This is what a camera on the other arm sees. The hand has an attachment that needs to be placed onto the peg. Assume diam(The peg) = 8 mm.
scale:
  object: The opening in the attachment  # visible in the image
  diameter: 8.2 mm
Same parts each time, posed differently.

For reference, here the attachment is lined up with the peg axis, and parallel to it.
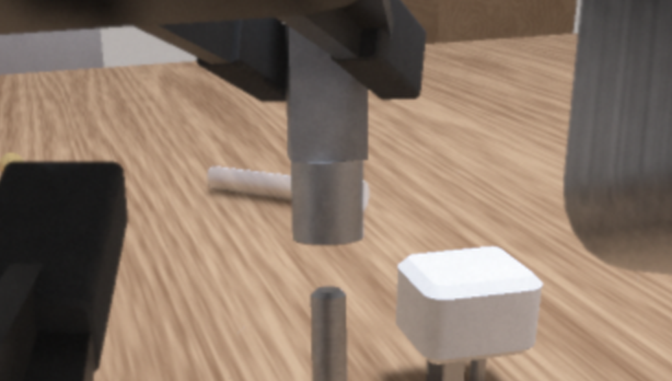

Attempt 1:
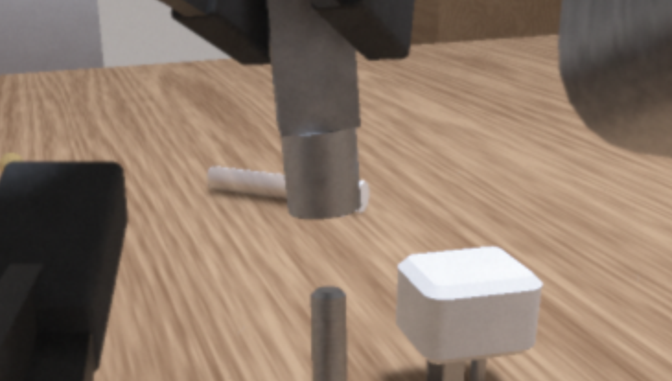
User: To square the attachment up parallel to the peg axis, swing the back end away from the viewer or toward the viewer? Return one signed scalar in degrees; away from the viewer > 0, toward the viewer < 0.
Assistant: 6
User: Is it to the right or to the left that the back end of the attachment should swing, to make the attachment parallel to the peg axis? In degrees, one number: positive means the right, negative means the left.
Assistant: 4
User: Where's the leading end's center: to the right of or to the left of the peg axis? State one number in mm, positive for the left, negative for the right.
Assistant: 0.6
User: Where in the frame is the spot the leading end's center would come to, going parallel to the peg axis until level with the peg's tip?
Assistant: (325, 295)
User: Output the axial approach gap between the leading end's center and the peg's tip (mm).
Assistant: 18.7

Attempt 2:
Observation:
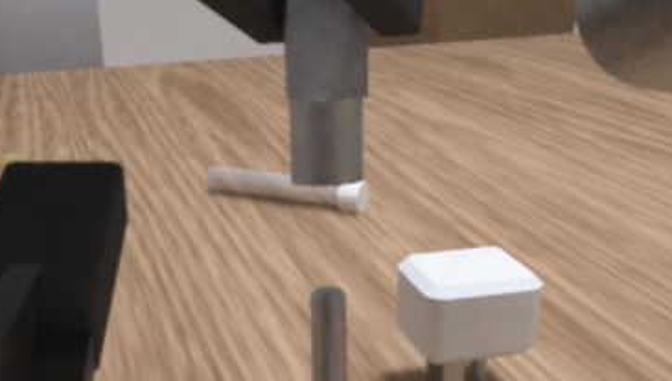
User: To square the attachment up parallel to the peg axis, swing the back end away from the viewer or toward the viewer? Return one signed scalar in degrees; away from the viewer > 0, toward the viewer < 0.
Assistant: 0
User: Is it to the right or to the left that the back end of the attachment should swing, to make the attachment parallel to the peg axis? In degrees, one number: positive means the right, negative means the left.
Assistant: 0
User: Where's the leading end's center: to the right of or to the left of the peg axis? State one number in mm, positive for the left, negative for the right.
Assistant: 0.0
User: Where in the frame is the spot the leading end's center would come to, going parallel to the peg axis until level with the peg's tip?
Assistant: (328, 289)
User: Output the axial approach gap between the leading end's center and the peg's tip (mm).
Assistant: 23.9

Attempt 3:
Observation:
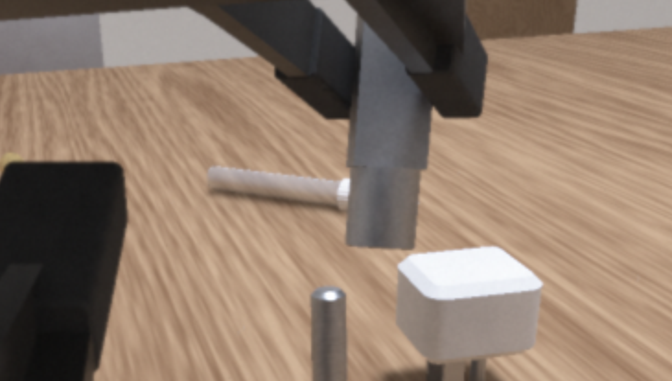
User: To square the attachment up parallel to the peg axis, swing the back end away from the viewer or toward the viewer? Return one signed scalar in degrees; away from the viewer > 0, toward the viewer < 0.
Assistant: -9
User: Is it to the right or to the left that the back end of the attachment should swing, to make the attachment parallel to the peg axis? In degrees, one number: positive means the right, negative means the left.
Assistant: -4
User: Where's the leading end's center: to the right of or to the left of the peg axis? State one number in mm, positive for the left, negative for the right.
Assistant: -11.4
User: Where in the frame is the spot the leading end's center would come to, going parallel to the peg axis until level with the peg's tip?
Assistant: (379, 283)
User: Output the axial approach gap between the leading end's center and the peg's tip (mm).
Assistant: 8.3

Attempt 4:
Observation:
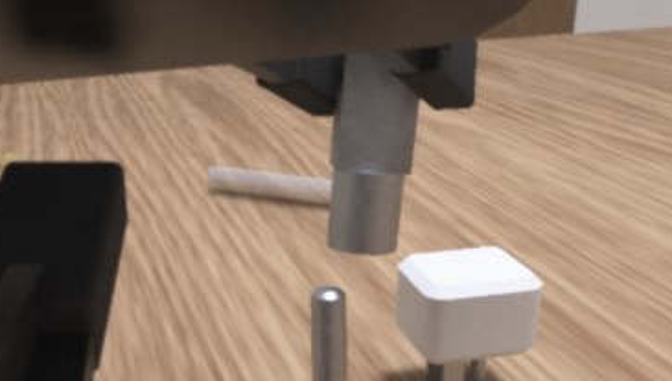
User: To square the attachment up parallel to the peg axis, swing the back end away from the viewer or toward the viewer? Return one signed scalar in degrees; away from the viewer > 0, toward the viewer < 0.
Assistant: 0
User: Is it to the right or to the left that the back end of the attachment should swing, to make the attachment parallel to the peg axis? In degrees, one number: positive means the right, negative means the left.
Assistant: -6
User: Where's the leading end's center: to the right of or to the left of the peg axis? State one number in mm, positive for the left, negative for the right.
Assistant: -7.4
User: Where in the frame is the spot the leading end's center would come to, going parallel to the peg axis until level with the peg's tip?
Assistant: (361, 285)
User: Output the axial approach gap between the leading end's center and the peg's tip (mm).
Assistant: 8.7

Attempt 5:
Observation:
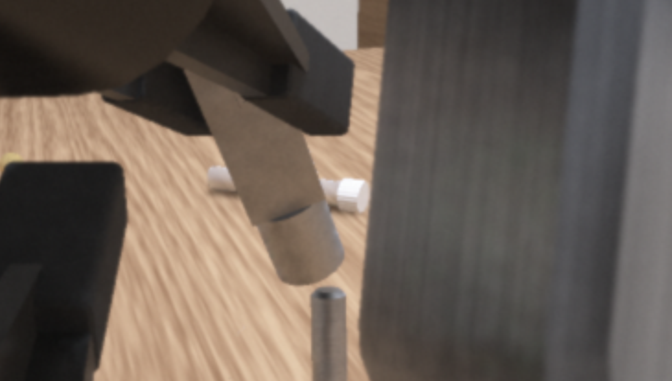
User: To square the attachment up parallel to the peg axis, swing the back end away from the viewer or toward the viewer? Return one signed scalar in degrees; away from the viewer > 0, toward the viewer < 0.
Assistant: 24
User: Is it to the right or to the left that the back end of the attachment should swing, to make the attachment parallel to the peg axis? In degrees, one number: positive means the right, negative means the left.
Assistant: 17
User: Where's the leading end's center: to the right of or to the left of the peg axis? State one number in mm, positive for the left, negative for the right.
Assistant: 3.7
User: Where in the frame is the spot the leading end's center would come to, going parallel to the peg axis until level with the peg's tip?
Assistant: (311, 292)
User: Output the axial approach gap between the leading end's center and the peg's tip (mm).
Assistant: 6.5

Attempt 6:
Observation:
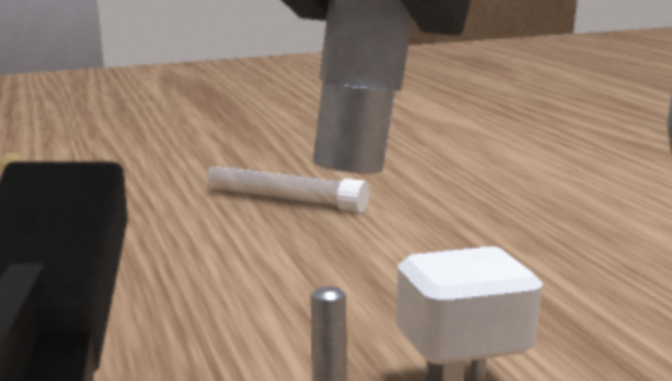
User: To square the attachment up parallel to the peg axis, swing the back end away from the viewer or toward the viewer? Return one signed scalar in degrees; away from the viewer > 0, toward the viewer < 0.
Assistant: 3
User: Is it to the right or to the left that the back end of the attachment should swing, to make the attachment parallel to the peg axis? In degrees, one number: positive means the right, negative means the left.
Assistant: -8
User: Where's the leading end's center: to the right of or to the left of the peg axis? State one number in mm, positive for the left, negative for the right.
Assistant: -4.4
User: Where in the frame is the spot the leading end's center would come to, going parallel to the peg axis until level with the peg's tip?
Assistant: (348, 284)
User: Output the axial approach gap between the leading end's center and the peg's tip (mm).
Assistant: 26.5

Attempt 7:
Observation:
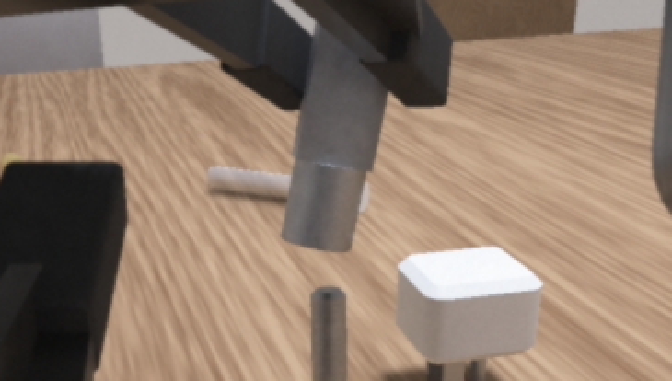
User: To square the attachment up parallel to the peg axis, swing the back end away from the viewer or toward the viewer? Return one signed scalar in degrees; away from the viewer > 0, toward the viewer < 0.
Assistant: -2
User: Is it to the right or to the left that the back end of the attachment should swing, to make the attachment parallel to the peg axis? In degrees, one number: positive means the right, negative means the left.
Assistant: -12
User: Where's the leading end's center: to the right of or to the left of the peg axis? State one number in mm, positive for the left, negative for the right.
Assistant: 2.6
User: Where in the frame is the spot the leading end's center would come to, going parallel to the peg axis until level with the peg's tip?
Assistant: (316, 293)
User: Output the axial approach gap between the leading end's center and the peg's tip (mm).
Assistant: 11.1
